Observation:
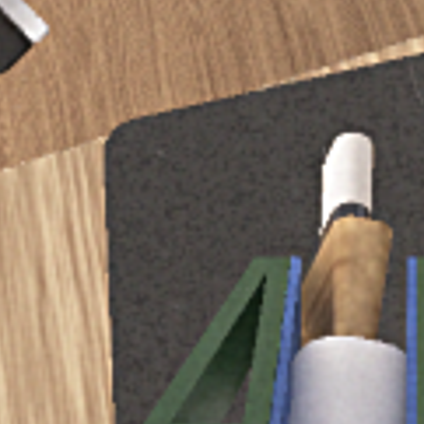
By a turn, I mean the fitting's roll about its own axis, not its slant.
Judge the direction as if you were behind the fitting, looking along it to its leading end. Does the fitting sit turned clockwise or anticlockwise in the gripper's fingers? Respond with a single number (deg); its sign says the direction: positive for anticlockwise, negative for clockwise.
-19

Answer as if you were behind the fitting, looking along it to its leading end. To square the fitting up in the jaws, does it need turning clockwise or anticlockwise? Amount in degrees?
19 degrees anticlockwise

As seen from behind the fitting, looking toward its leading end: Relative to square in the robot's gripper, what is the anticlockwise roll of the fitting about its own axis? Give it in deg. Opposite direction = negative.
-19

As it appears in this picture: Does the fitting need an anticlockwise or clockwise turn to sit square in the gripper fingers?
Anticlockwise
